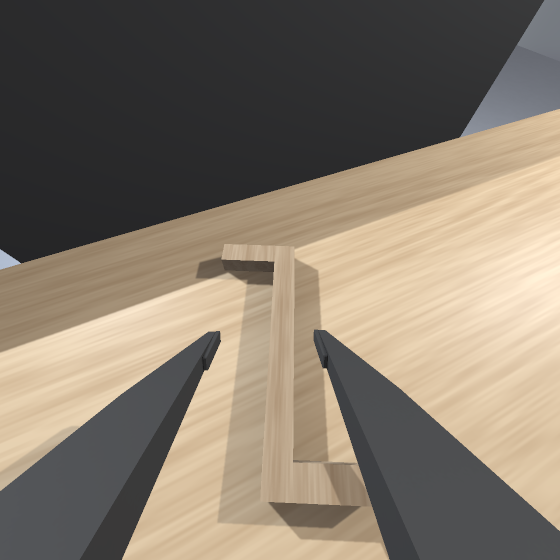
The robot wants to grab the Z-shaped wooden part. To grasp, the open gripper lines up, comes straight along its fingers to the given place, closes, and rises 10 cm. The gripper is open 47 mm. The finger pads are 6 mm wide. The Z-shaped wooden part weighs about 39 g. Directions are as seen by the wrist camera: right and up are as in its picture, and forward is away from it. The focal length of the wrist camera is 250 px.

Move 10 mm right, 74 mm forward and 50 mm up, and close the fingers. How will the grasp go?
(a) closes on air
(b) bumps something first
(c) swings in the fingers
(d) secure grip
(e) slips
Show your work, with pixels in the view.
Open fingertips: (255, 253) and (313, 252)
Their height above the table: 21 mm
Way in: clear.
Between the pads: nothing. They close 4 mm short of it.
Answer: a

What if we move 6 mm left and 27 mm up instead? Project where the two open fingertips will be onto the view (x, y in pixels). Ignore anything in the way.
(208, 281) and (301, 280)

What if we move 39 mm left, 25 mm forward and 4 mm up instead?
(166, 320) and (244, 319)

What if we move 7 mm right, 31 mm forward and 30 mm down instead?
(244, 373) and (318, 372)

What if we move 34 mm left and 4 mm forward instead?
(157, 334) and (248, 333)

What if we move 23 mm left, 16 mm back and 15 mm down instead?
(158, 378) and (265, 376)

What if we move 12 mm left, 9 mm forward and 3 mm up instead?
(202, 326) and (289, 325)

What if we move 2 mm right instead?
(225, 336) and (318, 334)
